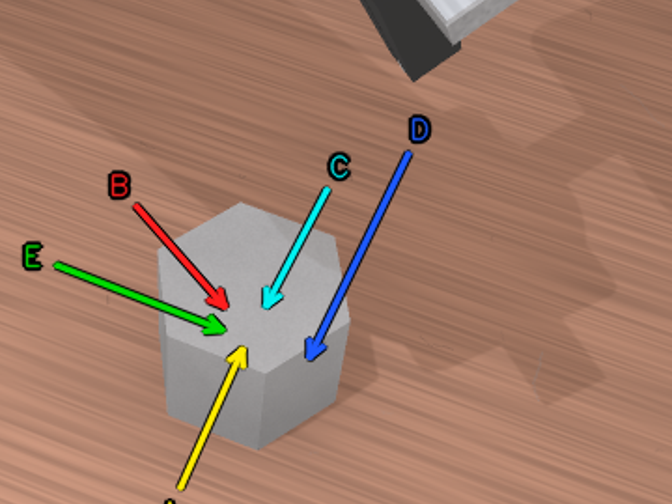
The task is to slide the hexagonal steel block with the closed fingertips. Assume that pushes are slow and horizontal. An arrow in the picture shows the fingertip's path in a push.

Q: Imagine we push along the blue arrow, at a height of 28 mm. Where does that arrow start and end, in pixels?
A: From [408, 153] to [309, 356]

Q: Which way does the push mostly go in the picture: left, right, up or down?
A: down

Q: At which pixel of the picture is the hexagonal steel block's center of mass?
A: [249, 327]

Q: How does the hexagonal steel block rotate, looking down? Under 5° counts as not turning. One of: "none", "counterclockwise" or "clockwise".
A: clockwise
